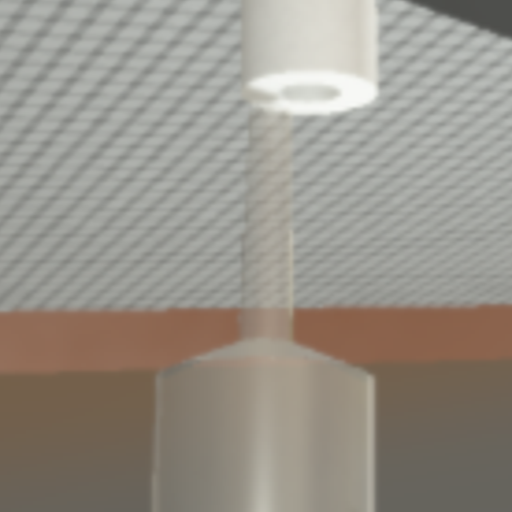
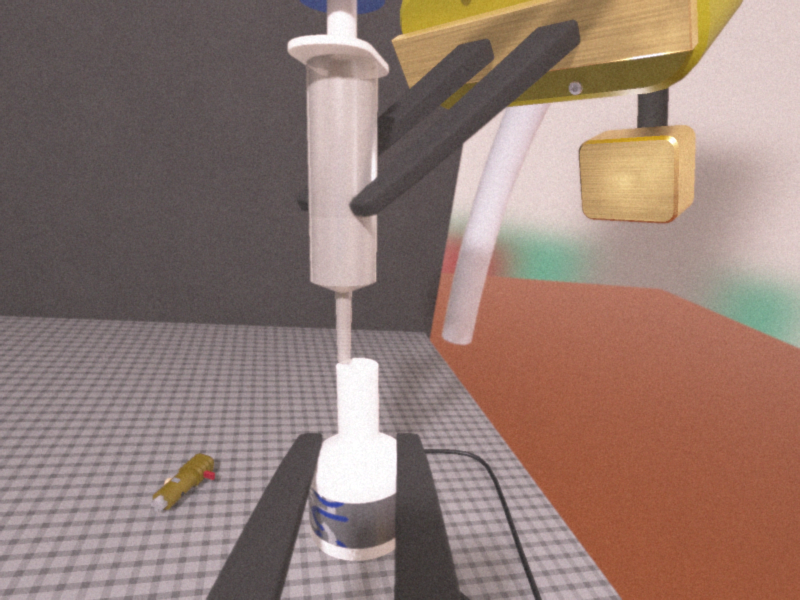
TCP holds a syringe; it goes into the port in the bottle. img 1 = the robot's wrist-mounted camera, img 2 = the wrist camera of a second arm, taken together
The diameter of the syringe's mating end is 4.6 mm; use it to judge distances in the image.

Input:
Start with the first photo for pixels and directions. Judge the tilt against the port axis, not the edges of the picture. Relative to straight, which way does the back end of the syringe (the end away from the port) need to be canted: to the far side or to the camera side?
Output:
Far side
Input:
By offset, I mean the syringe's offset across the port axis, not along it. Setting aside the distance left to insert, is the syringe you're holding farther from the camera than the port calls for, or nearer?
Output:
Farther
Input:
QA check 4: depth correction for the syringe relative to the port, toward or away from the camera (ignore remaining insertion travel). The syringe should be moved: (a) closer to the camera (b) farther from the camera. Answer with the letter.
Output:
a
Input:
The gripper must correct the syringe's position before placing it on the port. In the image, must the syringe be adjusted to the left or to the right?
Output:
To the right
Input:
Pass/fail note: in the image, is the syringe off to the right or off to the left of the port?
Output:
Off to the left
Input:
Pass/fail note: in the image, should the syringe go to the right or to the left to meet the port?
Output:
To the right
